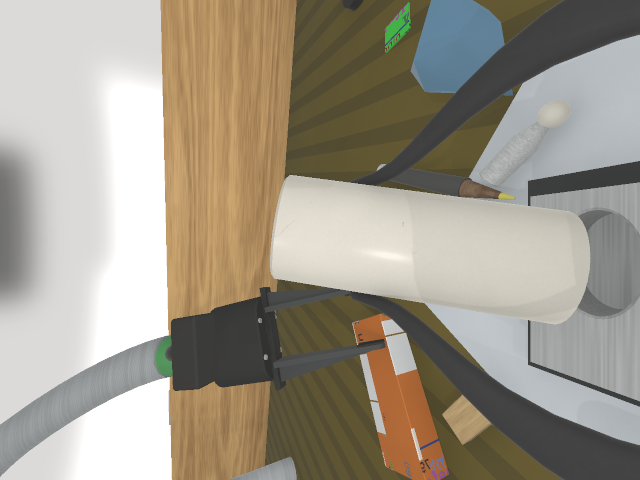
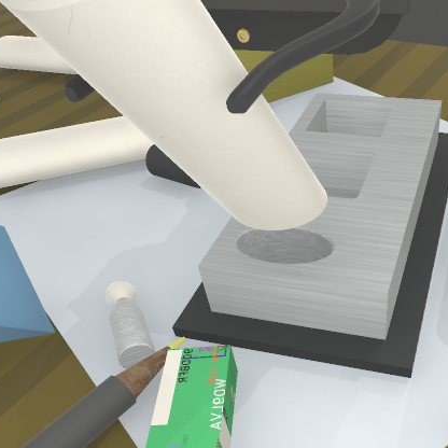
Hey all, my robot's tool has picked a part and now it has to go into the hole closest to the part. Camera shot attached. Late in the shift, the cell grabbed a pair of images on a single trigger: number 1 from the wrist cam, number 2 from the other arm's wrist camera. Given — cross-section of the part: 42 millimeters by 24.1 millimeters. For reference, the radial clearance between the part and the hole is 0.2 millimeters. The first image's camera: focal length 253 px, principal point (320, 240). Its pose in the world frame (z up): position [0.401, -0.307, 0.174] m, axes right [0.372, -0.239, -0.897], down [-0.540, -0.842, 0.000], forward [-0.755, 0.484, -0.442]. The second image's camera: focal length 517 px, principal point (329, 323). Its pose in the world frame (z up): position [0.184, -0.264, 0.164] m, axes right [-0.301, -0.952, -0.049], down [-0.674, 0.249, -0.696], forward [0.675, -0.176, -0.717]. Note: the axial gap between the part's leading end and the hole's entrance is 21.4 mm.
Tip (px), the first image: (560, 267)
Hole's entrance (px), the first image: (594, 263)
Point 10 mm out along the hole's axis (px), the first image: (583, 264)
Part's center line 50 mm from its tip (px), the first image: (423, 247)
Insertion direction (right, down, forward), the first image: [0.90, 0.00, 0.44]
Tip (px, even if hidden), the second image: (278, 203)
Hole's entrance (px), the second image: (283, 243)
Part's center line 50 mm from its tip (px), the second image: (210, 125)
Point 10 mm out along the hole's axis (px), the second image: (281, 223)
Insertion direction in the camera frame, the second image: [0.05, 0.70, 0.72]
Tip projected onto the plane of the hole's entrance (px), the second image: (284, 247)
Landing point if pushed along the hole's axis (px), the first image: (585, 265)
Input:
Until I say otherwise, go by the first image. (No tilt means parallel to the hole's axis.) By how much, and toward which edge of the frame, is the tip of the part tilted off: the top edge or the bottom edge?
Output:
15° toward the bottom edge
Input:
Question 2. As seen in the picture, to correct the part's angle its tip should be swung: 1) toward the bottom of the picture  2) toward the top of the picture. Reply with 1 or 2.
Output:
2
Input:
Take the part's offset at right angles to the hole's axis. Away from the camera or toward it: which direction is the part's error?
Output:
Away from the camera.
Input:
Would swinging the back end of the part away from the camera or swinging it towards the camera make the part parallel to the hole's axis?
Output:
Towards
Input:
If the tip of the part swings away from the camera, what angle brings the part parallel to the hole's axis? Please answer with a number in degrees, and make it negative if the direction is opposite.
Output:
28
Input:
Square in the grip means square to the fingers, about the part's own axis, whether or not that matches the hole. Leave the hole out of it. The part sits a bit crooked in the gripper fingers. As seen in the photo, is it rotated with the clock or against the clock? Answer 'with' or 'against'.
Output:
against
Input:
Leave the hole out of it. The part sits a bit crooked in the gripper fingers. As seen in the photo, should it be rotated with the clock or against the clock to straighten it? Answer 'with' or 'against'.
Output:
with
